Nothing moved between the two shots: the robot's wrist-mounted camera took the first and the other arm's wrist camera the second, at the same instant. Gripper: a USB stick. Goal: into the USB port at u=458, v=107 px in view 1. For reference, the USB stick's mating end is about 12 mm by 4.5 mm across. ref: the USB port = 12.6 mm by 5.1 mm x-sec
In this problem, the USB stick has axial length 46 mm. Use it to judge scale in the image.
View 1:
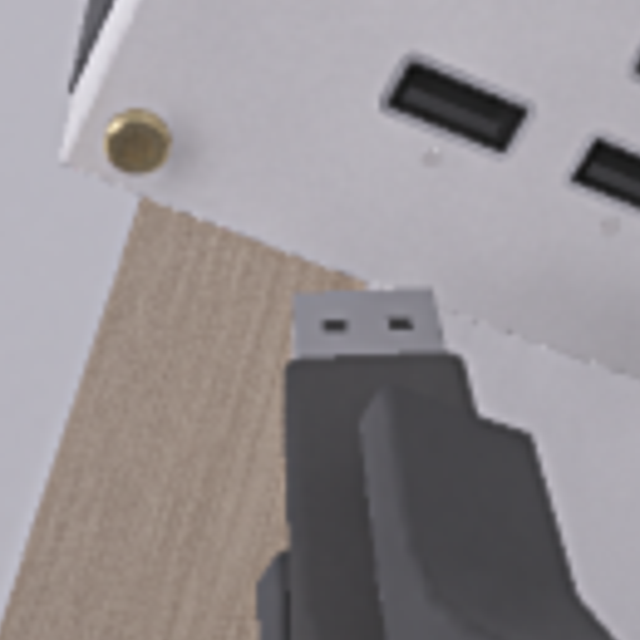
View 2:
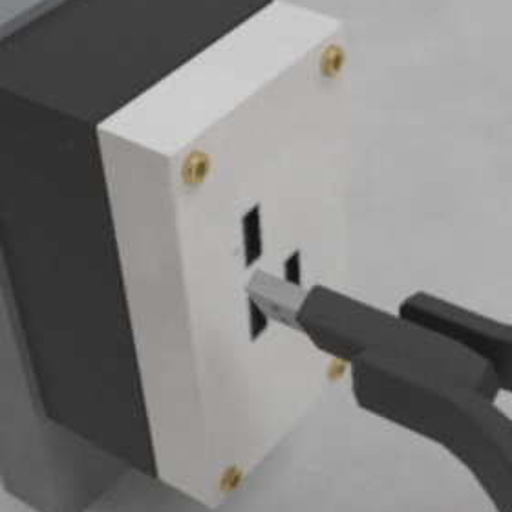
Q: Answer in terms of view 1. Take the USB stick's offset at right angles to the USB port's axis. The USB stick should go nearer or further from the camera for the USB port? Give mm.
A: Nearer, 9.3 mm.
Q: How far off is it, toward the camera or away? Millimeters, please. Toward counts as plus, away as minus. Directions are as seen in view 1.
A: -9.3 mm
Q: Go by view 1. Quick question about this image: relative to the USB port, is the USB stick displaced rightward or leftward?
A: It's displaced leftward.
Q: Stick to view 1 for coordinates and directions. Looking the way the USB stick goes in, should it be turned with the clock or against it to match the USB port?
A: With it
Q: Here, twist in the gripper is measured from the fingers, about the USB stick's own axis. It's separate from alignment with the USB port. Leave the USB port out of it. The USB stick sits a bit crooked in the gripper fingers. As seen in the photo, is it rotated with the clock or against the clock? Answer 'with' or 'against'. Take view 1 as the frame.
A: against
